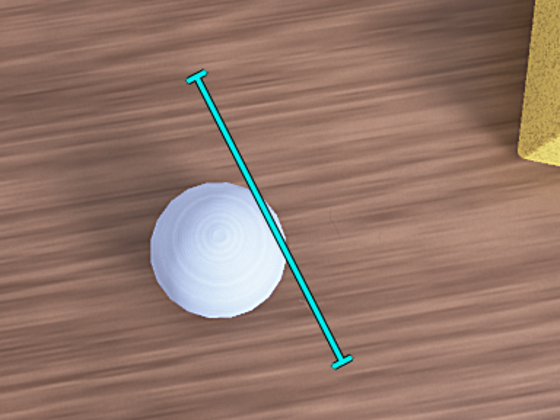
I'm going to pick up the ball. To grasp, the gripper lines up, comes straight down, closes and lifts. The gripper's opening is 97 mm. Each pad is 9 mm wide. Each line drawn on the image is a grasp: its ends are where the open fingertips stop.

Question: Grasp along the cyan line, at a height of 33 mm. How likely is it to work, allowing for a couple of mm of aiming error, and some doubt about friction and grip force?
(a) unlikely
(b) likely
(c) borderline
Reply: a
